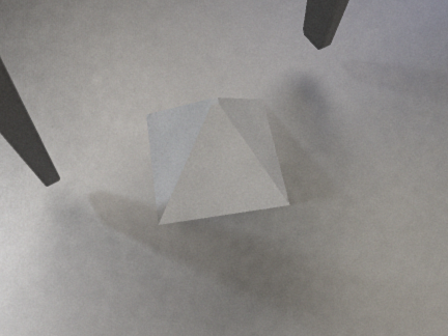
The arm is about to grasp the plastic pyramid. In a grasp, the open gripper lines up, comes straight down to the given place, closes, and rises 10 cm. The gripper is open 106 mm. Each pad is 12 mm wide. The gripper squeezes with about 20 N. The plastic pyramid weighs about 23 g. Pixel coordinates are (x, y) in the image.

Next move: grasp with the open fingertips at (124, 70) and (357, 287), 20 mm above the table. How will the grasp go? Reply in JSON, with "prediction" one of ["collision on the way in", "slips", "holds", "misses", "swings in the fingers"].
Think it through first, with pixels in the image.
Way in: clear.
The fingers overlap it by 15 mm from their tips.
They meet a corner or a slope.
That's too steep for friction to hold.
Answer: {"prediction": "slips"}
